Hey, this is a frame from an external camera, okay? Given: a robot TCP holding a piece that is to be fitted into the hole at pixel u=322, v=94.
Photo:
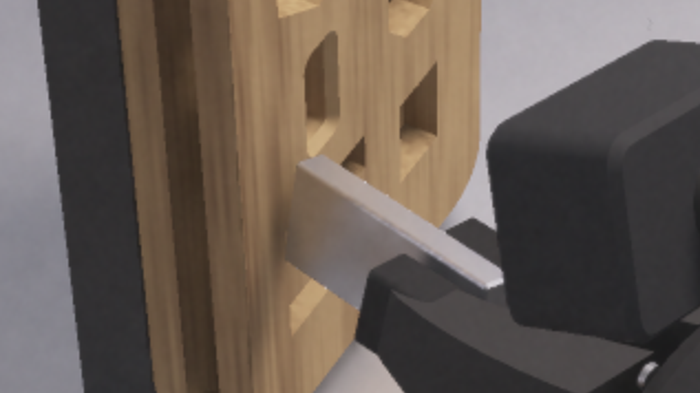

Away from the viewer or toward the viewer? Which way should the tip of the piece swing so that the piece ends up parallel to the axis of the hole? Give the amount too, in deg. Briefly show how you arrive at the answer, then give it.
If it were straight, the piece would be seen about 68° from end-on
It's seen about 52° from end-on
Its tail end leans 68 - 52 = 16° toward the viewer, so its tip points away from the viewer
So: toward, 16°
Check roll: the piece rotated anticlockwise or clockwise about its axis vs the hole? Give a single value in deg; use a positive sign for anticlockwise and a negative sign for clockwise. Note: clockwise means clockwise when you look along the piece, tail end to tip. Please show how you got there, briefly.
Across its tip, its midline runs from (296, 253) to (308, 159)
Matched to the hole, that would run from (309, 246) to (295, 166)
So it's rolled about 18° clockwise
So: -18
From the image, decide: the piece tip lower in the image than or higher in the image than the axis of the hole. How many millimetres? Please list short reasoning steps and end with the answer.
Tip at (302, 206), hole at (322, 94)
Gap along the axis ≈ 3.4 mm
Pushed straight in, it lands at (287, 200)
Its miss has a component of 111.6 px toward the bottom of the picture
Scale that way ≈ 5.26 px/mm
Offset = 111.6 / 5.26 = 21.2 mm
So: lower, 21.2 mm
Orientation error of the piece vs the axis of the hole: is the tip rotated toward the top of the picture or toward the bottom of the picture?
up
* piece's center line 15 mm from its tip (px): (355, 241)
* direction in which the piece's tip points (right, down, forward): [-0.65, -0.39, 0.65]
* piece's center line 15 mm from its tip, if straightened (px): (371, 234)
